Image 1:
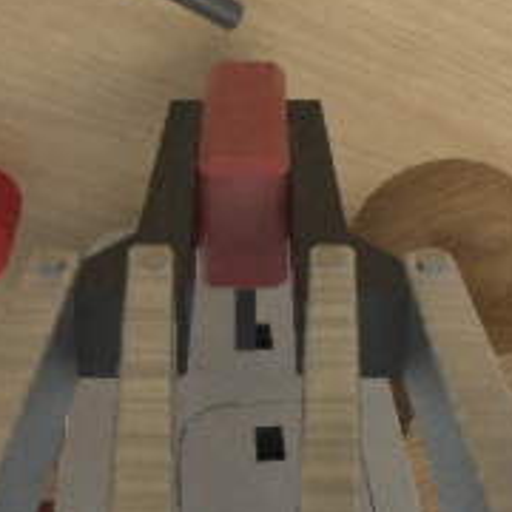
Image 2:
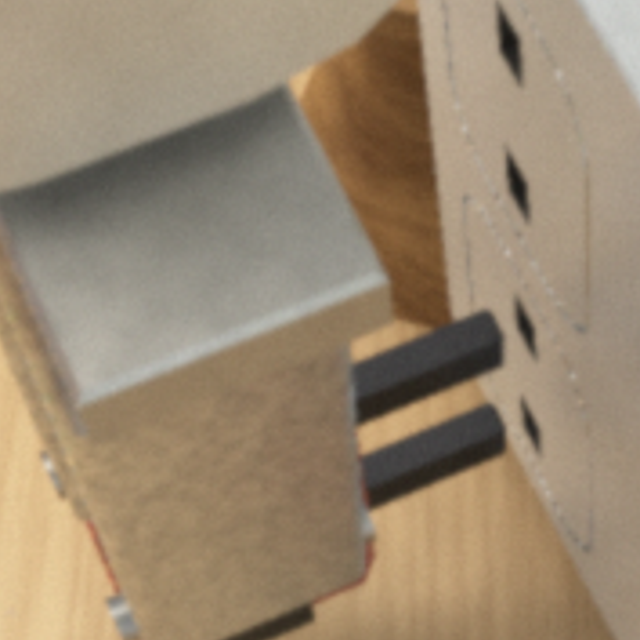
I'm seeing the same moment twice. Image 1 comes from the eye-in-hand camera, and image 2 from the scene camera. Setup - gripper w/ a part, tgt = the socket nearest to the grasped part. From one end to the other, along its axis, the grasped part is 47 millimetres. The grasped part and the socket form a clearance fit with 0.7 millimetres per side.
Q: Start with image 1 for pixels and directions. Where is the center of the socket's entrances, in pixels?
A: (255, 298)
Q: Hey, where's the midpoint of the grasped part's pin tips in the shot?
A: (246, 302)
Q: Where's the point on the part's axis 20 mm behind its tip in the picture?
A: (245, 222)
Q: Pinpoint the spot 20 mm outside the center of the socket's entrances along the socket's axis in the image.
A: (255, 221)
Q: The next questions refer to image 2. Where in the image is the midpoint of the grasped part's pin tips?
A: (499, 383)
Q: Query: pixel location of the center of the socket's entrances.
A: (528, 379)
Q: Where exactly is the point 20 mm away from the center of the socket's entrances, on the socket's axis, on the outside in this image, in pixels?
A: (366, 447)
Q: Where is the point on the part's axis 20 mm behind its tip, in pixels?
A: (332, 453)
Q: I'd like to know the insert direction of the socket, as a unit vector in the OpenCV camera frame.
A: [0.89, -0.40, 0.20]
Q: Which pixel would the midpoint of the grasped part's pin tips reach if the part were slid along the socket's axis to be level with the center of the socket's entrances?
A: (536, 367)
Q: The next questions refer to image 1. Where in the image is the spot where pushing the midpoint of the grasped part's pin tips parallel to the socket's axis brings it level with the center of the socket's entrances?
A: (246, 320)
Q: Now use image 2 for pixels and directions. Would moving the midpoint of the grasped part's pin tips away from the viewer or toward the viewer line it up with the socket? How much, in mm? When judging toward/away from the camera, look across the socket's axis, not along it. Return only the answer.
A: 6.6 mm away
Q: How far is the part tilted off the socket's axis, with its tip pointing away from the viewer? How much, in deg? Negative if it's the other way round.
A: 0
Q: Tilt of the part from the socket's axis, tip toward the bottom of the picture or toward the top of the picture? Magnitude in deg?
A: 0°
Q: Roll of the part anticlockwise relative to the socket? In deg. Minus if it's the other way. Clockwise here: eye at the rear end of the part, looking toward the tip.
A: -4
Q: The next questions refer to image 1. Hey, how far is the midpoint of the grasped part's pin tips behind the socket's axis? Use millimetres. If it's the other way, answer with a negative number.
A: -6.3
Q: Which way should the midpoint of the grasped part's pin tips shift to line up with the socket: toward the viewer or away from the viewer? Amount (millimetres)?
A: 6.3 mm away
